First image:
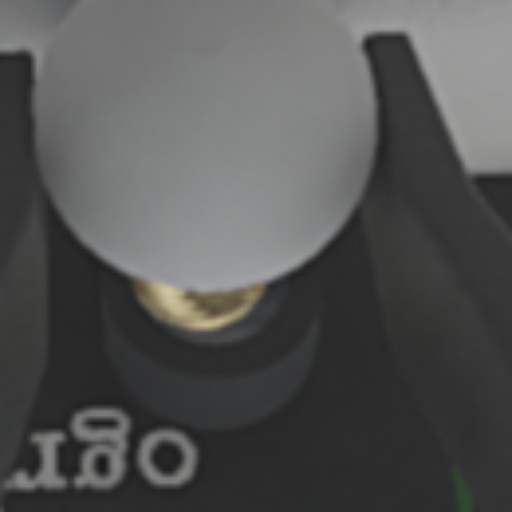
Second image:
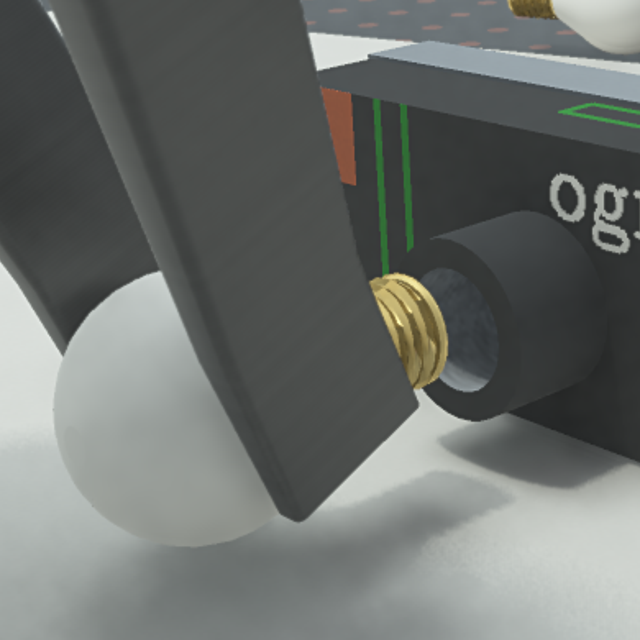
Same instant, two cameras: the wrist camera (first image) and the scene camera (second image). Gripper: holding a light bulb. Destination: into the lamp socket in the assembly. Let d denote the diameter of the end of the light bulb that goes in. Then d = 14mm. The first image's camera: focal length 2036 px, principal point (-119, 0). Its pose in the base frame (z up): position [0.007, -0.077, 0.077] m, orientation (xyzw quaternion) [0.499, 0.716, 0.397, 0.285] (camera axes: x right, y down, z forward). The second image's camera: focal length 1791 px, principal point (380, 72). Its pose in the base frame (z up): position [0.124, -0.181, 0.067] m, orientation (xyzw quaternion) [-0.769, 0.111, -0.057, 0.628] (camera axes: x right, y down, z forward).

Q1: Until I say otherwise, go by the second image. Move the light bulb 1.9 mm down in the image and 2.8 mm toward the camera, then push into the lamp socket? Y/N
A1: No. That move goes the wrong way. Shift the light bulb 1.9 mm down in the image and 2.8 mm away from the camera. Then slide it straight in.
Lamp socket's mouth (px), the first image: (211, 273)
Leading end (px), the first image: (197, 266)
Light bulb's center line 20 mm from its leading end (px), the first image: (200, 177)
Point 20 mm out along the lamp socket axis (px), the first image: (214, 188)
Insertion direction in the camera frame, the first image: [0.12, 0.52, 0.85]
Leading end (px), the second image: (411, 328)
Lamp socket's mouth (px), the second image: (454, 329)
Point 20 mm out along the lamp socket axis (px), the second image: (327, 375)
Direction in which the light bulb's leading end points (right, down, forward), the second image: [0.76, -0.17, 0.63]
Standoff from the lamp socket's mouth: 8.4 mm
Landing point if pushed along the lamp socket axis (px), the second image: (462, 310)
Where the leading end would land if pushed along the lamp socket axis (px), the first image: (196, 300)
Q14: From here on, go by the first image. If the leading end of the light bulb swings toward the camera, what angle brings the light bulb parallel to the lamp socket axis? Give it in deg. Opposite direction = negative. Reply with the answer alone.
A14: 0
